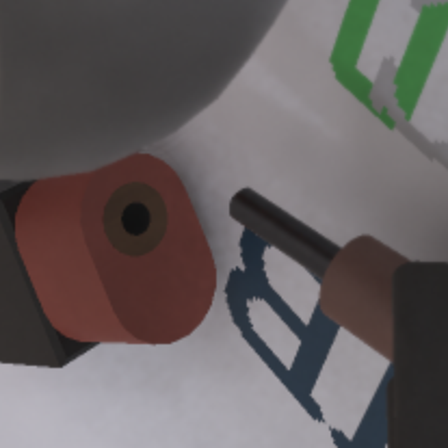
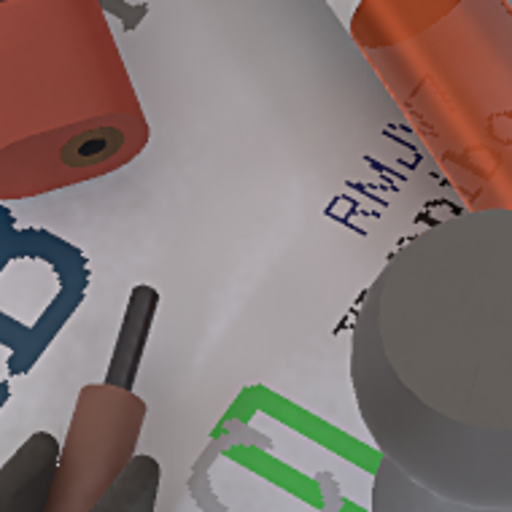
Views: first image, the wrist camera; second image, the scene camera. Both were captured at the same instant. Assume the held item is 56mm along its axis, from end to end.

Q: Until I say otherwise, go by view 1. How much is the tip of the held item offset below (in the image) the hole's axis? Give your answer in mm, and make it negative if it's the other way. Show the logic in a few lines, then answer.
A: Tip at [238, 200], hole at [135, 218]
Gap along the axis ≈ 23.8 mm
Pushed straight in, it lands at [142, 214]
Its miss has a component of 2.8 px toward the top of the picture
Scale that way ≈ 7.66 px/mm
Offset = 2.8 / 7.66 = 0.4 mm
Answer: -0.4
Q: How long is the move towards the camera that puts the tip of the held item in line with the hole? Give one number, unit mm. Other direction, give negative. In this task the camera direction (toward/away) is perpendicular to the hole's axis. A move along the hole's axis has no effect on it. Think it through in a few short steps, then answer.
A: View 1: tip at [238, 200], hole at [135, 218]
View 2: tip at [146, 290], hole at [92, 146]
Let g be the gap along the axis, d the offset away from view 1's camera, and s the offset downward in view 1
s ≈ -0.4 mm
In view 1 it looks 12.0 mm out along the axis: 0.46 g + 0.89 d = 12.0
In view 2 it looks 21.2 mm out along the axis: 0.87 g + 0.44 d - 0.23 s = 21.2
Solving: g = 23.6 mm, d = 1.3 mm
Answer: 1.3
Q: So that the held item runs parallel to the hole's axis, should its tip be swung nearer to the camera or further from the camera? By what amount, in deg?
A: Further, 12°
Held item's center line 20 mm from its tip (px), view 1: [363, 285]
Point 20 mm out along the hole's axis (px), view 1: [214, 207]
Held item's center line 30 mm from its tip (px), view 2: [90, 476]
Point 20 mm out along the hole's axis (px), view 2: [137, 263]
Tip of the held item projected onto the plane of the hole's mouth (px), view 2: [92, 151]
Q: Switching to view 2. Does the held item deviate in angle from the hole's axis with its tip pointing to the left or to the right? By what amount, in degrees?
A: Right, 33°
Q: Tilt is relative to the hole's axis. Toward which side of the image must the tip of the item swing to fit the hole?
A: Left
